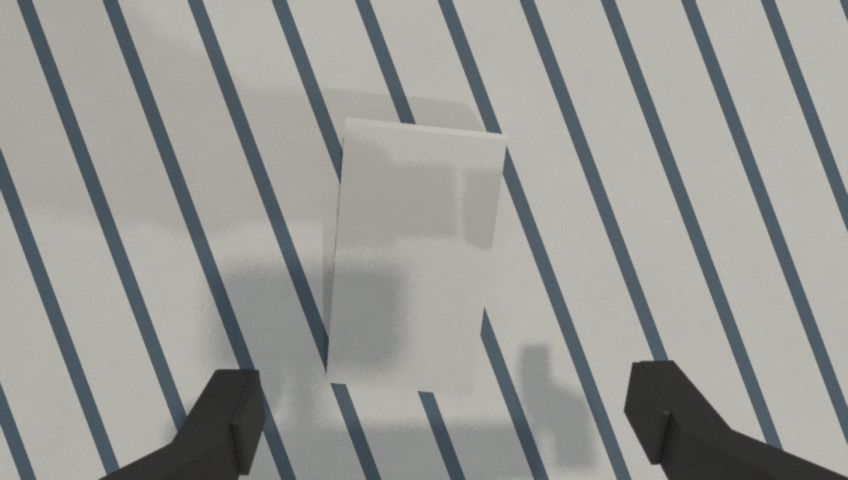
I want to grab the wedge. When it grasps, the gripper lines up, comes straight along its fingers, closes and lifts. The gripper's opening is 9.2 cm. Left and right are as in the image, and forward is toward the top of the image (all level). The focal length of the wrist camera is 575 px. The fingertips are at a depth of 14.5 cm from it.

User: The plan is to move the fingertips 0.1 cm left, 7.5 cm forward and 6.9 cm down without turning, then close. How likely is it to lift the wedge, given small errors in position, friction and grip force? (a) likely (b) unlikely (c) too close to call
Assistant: a

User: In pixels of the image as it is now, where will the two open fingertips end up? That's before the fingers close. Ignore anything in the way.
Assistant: (306, 143) and (552, 141)

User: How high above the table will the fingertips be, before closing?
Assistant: 1.8 cm
